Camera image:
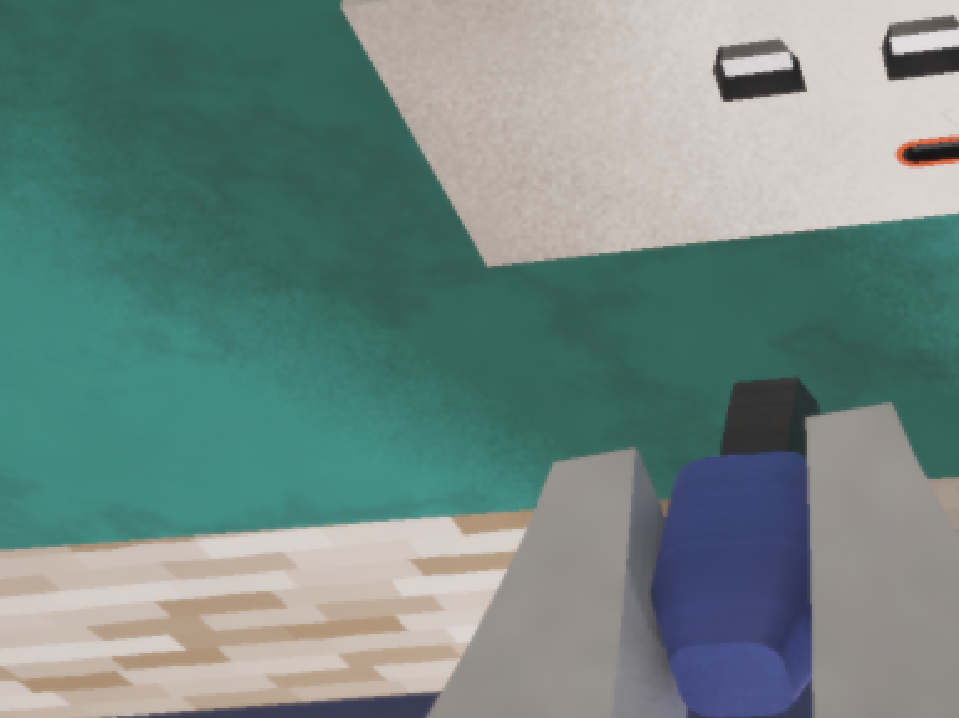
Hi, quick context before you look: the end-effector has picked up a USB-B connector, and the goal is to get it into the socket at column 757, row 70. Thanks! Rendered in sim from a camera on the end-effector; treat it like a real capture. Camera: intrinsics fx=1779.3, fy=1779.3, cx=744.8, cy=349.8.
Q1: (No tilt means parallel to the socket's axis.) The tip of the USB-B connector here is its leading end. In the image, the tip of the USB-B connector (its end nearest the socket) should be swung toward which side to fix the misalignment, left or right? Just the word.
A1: left
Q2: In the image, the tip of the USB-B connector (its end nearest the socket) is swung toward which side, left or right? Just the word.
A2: right
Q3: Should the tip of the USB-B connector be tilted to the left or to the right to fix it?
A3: The tip should be tilted to the left.
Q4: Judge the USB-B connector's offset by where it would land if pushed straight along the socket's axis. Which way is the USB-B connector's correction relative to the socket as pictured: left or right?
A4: Left
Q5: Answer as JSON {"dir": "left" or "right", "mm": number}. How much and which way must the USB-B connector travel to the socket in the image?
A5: {"dir": "left", "mm": 2.1}
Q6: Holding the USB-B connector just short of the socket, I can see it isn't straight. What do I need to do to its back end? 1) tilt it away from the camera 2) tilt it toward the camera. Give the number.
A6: 1
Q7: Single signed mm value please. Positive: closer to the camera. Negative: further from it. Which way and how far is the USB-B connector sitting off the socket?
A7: -7.7
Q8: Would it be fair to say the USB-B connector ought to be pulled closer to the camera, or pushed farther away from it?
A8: pulled
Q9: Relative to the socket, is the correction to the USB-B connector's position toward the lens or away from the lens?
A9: Toward the lens
